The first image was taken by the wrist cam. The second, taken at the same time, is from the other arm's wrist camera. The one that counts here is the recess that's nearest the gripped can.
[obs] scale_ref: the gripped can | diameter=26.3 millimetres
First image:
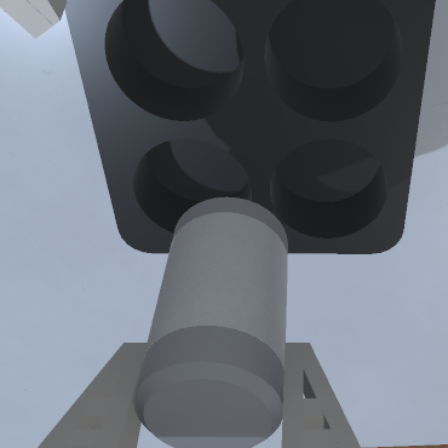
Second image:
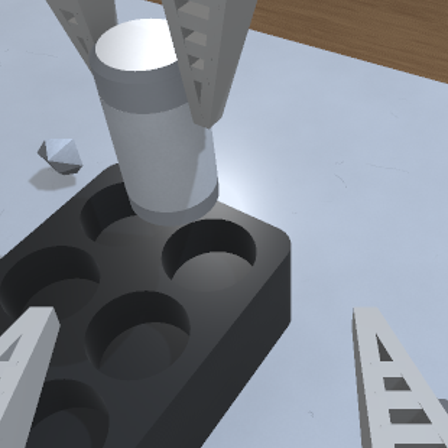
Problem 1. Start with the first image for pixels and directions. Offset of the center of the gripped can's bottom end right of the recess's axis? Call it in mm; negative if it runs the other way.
+11.2
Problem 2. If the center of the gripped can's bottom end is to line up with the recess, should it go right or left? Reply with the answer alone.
Left
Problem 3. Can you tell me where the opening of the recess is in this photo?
(192, 191)
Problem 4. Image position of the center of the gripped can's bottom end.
(231, 239)
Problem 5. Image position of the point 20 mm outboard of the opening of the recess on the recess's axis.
(181, 240)
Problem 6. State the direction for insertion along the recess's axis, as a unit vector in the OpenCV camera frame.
[0.00, -0.68, 0.74]
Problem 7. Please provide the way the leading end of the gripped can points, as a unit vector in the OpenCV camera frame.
[0.00, -0.68, 0.74]
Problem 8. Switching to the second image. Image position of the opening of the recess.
(209, 253)
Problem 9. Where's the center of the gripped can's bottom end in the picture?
(175, 198)
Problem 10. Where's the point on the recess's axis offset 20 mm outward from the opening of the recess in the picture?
(201, 209)
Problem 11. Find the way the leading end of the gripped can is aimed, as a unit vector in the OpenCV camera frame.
[0.01, 0.63, 0.77]
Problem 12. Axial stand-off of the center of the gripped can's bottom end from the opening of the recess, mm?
17.4 mm
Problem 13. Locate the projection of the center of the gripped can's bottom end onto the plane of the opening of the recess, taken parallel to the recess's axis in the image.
(183, 236)
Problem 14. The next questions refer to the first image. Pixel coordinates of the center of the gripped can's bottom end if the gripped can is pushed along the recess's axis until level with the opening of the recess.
(237, 196)
